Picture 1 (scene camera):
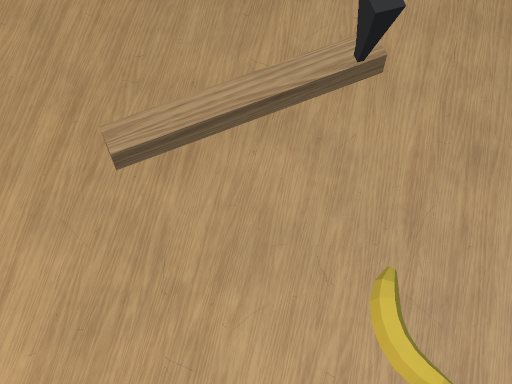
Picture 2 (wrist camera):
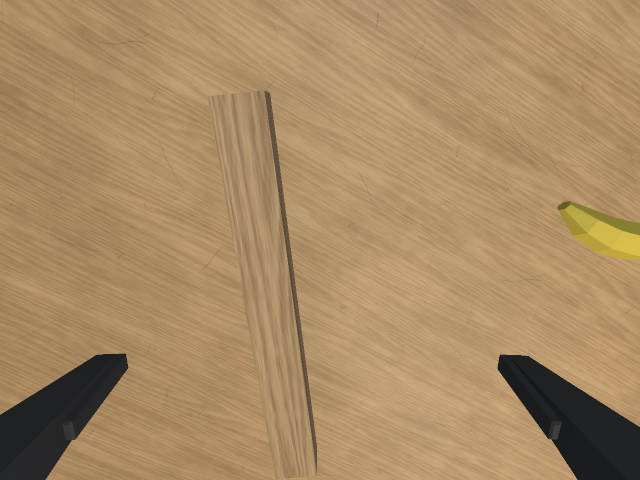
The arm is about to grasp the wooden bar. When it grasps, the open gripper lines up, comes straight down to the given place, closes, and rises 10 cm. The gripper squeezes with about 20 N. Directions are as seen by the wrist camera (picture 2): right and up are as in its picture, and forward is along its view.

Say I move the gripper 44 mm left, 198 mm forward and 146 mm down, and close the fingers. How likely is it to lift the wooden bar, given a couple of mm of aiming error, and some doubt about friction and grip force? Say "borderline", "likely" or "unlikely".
borderline

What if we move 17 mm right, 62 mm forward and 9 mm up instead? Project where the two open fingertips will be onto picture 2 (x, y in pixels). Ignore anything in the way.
(234, 295) and (471, 297)

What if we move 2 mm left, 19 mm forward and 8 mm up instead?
(151, 318) and (466, 319)
